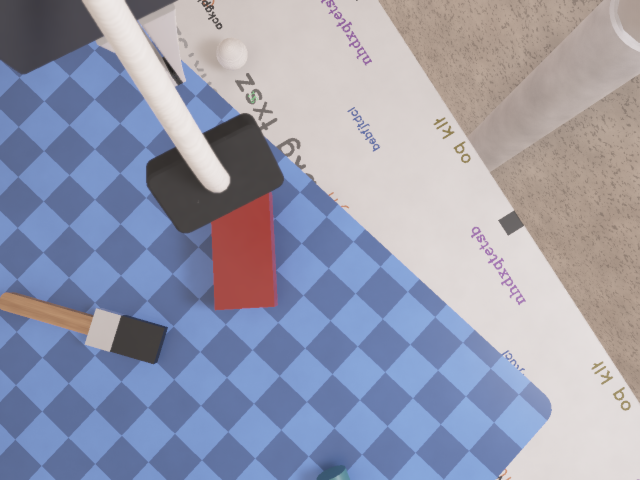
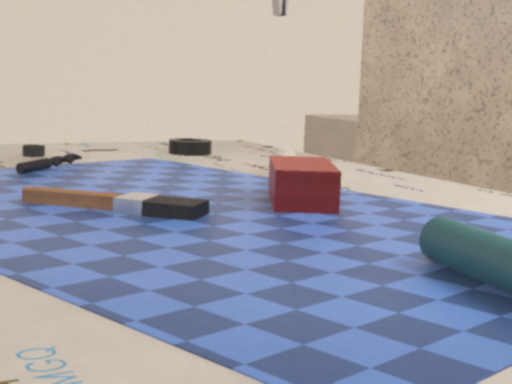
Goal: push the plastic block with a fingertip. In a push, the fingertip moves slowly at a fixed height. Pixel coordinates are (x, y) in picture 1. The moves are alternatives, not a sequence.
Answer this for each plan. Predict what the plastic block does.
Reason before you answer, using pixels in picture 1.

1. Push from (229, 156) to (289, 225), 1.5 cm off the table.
Center of mass: (244, 249)
Looking along the push, its line passes 4.9 cm left of the center of mass.
Pushing on the left turns it clockwise.
Answer: It slides, and turns clockwise by about 35° (seen from above).

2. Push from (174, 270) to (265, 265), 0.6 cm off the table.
Center of mass: (244, 249)
Looking along the push, its line passes 1.6 cm right of the center of mass.
Pushing on the right turns it counterclockwise.
Answer: It slides, and turns counterclockwise by about 45° (seen from above).

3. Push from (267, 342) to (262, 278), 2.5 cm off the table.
Center of mass: (244, 249)
Looking along the push, its line passes 1.6 cm right of the center of mass.
Pushing on the right turns it counterclockwise.
Answer: It slides, and turns counterclockwise by about 10° (seen from above).

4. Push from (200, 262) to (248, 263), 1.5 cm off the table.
Center of mass: (244, 249)
Looking along the push, its line passes 1.3 cm right of the center of mass.
Pushing on the right turns it counterclockwise.
Answer: It slides, and turns counterclockwise by about 30° (seen from above).

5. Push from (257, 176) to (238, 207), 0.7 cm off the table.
Center of mass: (244, 249)
Looking along the push, its line passes 2.9 cm right of the center of mass.
Pushing on the right turns it counterclockwise.
Answer: It slides, and turns counterclockwise by about 10° (seen from above).

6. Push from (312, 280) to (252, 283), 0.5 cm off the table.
Center of mass: (244, 249)
Looking along the push, its line passes 3.4 cm left of the center of mass.
Pushing on the left turns it clockwise.
Answer: It slides, and turns clockwise by about 25° (seen from above).
